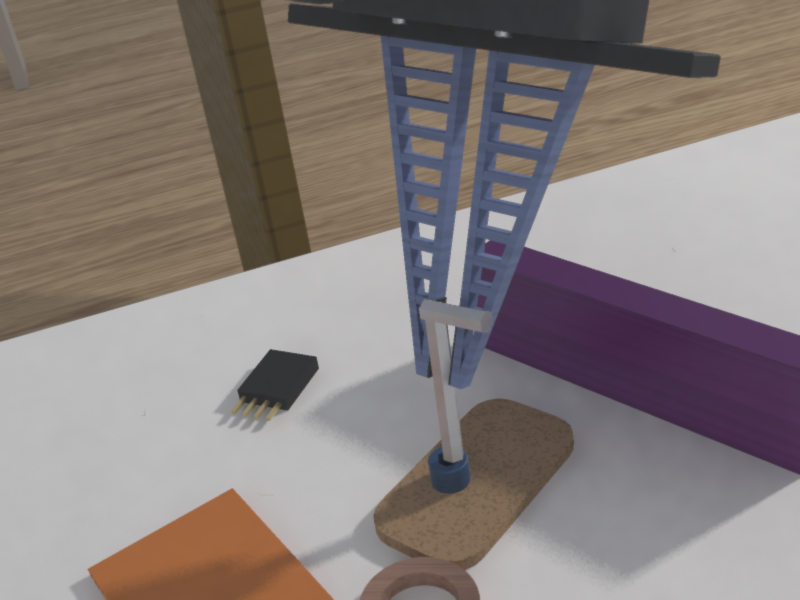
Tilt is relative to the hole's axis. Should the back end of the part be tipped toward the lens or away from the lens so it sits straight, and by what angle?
Toward the lens, 8.5°
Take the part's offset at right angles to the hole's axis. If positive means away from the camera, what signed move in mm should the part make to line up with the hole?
+1.6 mm
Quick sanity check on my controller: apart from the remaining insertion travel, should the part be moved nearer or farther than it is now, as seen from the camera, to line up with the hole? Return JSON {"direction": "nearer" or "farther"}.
{"direction": "farther"}
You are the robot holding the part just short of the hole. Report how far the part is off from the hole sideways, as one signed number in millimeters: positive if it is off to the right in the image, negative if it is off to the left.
+2.0 mm
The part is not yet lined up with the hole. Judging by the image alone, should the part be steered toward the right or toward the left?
Toward the left
